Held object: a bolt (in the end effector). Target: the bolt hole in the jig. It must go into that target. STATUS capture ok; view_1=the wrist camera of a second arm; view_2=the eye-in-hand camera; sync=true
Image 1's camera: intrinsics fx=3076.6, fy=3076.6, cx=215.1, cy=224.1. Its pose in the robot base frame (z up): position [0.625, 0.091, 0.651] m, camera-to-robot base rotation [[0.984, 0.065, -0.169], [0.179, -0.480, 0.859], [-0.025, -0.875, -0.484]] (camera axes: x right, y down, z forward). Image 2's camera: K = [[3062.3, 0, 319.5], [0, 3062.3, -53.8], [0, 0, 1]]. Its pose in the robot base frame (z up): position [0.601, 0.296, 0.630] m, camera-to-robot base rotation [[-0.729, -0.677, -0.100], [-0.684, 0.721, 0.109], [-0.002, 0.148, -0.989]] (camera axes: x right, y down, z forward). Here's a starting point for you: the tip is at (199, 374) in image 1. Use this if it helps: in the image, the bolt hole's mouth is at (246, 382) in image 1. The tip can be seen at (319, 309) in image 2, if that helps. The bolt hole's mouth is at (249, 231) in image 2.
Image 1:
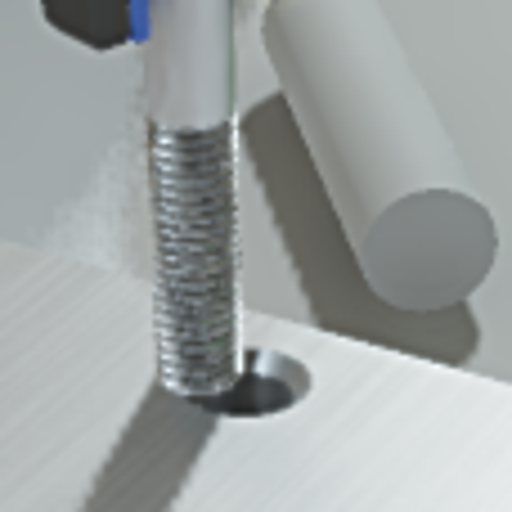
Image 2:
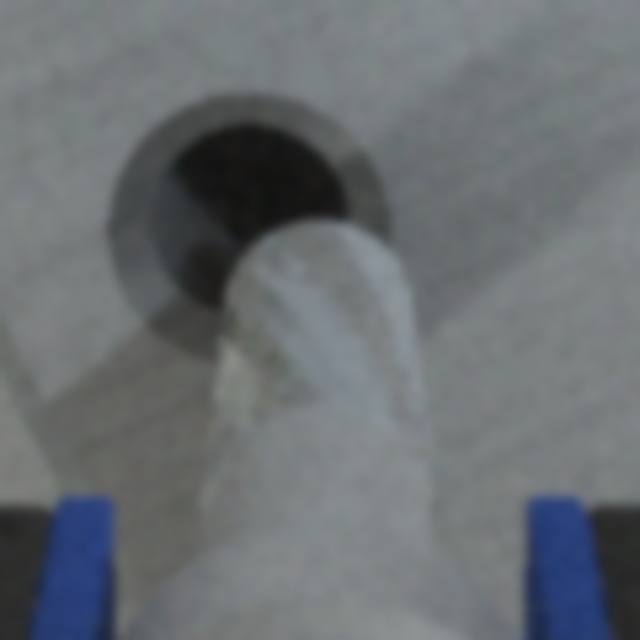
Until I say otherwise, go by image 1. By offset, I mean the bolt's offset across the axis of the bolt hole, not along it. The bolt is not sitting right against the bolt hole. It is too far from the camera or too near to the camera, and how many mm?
Too far from the camera, by 1.3 mm.
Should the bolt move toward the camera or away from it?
toward
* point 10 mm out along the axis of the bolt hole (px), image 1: (244, 285)
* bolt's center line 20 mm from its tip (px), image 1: (192, 178)
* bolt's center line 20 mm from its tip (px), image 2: (319, 457)
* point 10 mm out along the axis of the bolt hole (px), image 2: (242, 293)
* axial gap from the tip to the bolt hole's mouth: 0.2 mm
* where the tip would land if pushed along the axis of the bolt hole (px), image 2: (319, 308)
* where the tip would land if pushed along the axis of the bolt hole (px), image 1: (199, 376)
